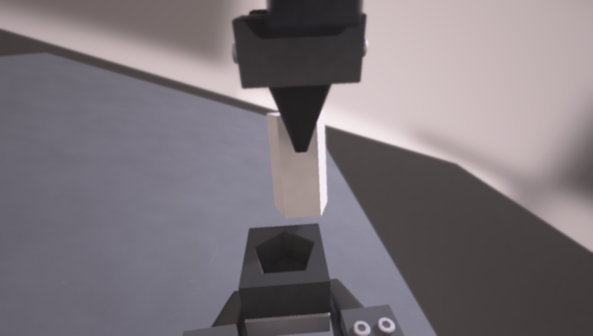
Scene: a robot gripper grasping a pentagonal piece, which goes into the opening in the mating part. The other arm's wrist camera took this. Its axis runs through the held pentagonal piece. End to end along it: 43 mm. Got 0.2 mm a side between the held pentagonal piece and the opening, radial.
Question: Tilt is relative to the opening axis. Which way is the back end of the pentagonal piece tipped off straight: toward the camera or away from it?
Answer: The back end is tipped away from the camera.

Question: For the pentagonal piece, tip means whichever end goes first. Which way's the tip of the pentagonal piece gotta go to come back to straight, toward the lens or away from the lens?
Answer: Away

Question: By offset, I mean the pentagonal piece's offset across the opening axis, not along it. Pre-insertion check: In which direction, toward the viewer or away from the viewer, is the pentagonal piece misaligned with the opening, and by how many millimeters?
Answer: Away from the viewer, 17.9 mm

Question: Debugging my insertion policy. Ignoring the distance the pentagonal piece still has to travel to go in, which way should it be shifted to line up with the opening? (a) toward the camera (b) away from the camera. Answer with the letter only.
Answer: a

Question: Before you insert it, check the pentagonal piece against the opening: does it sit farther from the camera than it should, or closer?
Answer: Farther

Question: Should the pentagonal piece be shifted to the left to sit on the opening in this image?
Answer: Yes

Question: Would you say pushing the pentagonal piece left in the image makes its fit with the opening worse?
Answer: No
